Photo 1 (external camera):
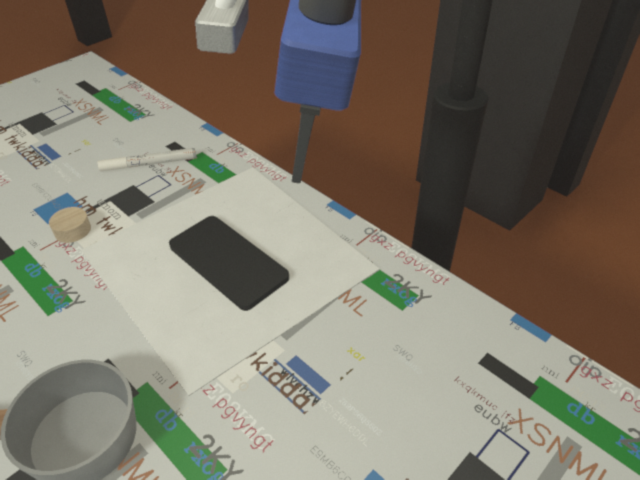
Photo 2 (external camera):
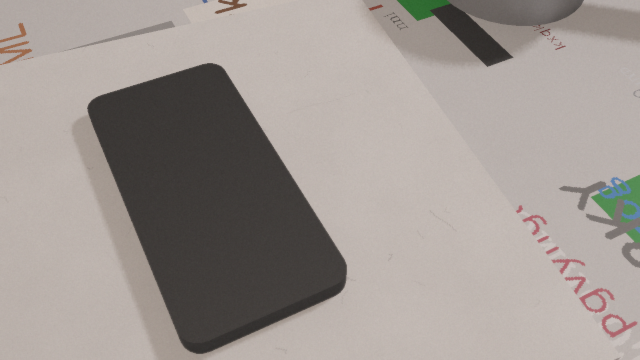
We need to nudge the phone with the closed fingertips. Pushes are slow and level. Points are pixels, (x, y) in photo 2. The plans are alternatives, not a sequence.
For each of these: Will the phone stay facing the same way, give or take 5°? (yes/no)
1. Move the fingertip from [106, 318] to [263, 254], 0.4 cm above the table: no
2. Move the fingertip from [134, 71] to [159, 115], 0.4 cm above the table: yes
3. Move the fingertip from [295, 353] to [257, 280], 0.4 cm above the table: yes
